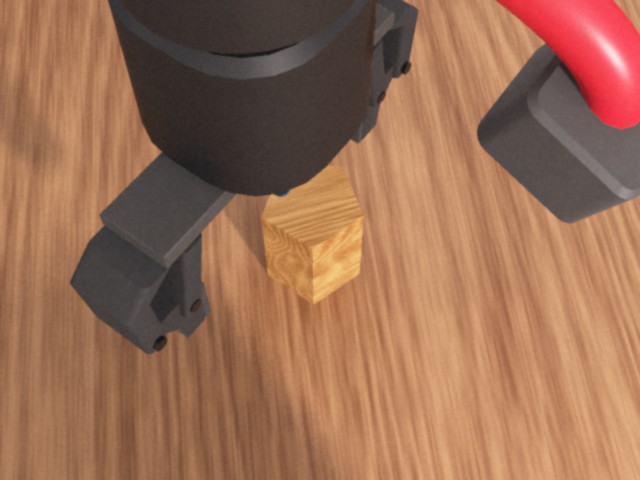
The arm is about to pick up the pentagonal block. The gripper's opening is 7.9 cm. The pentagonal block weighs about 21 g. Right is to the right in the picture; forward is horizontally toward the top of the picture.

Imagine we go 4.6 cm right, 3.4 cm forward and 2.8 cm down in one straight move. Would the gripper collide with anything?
Yes
